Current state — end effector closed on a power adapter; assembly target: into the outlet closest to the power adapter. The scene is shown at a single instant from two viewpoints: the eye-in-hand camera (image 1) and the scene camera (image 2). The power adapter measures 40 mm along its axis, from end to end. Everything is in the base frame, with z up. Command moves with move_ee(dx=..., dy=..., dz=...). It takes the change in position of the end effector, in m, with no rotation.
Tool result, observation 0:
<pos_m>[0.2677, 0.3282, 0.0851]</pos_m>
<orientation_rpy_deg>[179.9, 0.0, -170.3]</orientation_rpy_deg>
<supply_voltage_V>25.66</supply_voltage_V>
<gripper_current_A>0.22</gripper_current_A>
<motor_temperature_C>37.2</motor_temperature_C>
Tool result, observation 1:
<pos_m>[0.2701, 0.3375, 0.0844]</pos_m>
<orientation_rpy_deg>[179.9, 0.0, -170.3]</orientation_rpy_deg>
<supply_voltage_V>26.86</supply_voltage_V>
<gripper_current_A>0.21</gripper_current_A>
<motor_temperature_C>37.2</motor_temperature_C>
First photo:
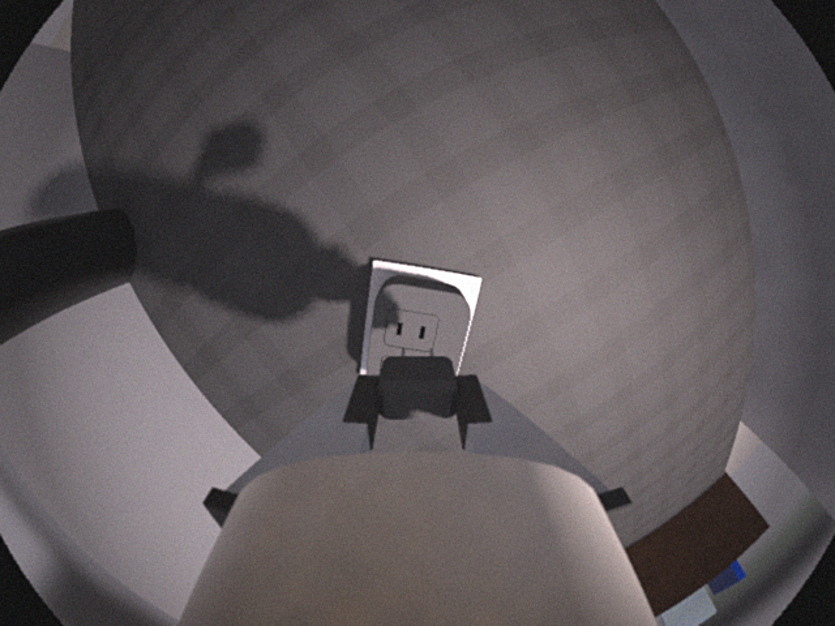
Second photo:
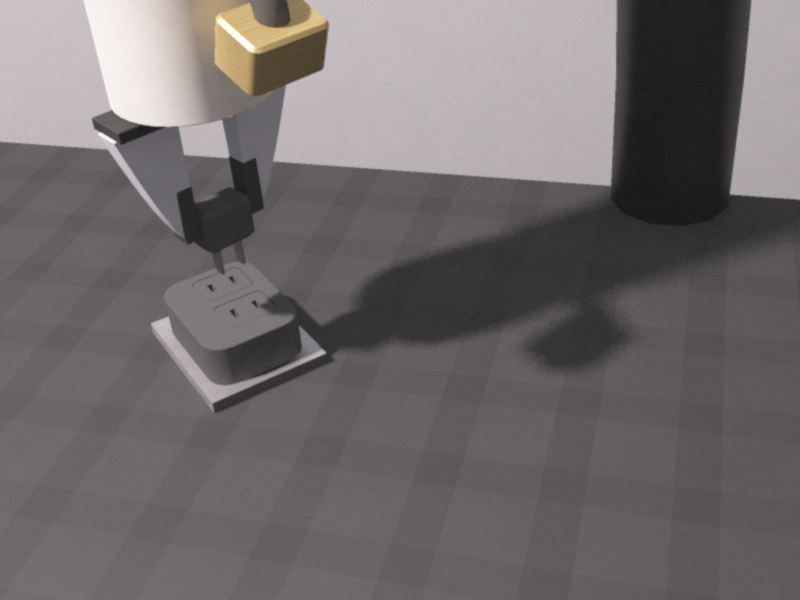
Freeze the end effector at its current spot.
move_ee(dx=0.0000, dy=0.0000, dz=0.0000)
